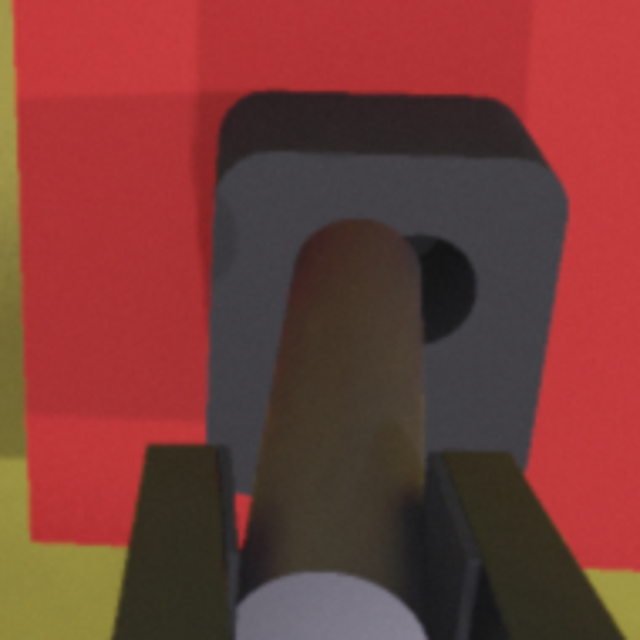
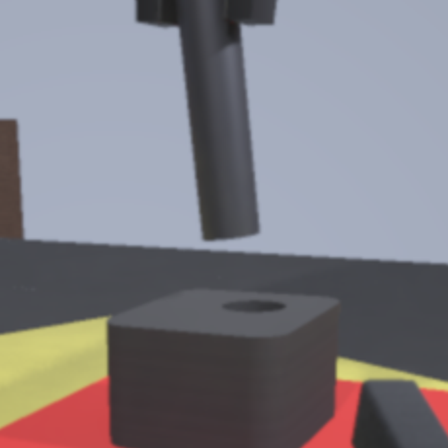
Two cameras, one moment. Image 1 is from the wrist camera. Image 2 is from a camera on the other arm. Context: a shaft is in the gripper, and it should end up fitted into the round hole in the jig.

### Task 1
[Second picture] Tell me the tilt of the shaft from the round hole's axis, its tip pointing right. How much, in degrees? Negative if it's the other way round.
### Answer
6
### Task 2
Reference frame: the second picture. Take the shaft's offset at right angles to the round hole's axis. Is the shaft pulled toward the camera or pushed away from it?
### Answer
pushed
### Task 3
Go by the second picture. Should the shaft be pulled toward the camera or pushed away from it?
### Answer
pulled
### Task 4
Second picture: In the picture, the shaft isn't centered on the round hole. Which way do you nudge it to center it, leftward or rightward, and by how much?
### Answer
Rightward, 6.1 mm
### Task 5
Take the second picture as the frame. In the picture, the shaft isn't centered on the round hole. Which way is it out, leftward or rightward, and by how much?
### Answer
Leftward, 6.1 mm
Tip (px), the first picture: (356, 277)
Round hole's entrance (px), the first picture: (415, 291)
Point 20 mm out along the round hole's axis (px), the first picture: (434, 356)
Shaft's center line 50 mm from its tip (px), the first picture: (337, 507)
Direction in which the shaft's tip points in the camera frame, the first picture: [0.17, -0.47, 0.87]
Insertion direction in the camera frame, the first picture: [0.07, -0.45, 0.89]
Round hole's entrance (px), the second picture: (254, 306)
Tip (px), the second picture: (231, 236)
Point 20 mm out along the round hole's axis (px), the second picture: (255, 227)
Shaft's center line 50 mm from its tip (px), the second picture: (210, 35)
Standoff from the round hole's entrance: 16.5 mm
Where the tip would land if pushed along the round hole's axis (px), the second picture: (230, 298)
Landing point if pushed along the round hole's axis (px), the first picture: (346, 229)
